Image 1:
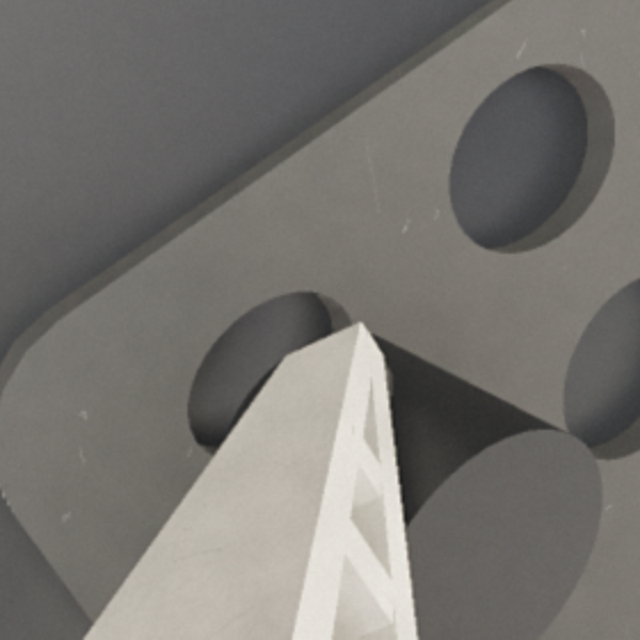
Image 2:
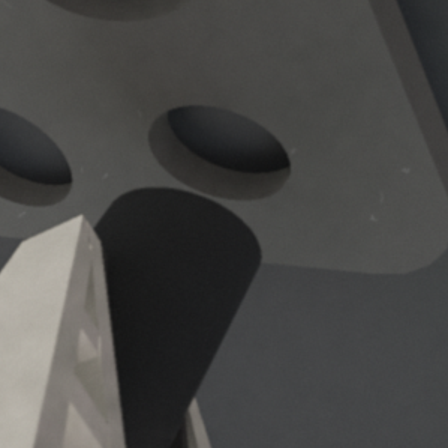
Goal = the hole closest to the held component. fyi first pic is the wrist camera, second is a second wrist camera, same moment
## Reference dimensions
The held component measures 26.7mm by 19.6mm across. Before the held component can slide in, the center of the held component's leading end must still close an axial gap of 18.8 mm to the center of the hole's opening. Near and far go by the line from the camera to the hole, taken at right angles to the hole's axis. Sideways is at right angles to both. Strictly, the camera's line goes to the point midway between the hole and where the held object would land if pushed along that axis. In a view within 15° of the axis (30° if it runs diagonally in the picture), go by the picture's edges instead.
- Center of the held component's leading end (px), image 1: [316, 424]
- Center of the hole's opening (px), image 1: [275, 374]
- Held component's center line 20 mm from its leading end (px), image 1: [398, 486]
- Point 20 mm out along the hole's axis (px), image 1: [344, 409]
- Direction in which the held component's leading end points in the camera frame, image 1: [-0.49, -0.03, 0.87]
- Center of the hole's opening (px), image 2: [215, 154]
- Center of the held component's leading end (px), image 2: [179, 239]
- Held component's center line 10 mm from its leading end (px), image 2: [147, 289]
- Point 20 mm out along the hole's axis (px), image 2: [155, 241]
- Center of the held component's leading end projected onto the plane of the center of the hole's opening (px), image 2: [234, 155]
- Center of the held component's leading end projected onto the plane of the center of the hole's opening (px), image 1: [254, 389]

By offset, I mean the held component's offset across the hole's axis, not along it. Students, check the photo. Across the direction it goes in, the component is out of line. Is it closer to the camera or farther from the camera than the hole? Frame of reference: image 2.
Closer

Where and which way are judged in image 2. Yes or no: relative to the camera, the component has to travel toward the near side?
No

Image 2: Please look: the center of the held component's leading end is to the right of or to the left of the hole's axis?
Right

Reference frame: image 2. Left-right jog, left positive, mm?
2.6 mm

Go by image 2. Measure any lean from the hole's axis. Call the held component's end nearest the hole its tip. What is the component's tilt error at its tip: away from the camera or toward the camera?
The tip is off by 4° away from the camera.

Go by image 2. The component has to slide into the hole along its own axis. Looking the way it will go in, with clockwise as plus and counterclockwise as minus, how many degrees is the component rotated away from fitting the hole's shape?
-2°

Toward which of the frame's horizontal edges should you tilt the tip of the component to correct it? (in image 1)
Toward the bottom edge

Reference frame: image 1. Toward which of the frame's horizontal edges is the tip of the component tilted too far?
Toward the top edge
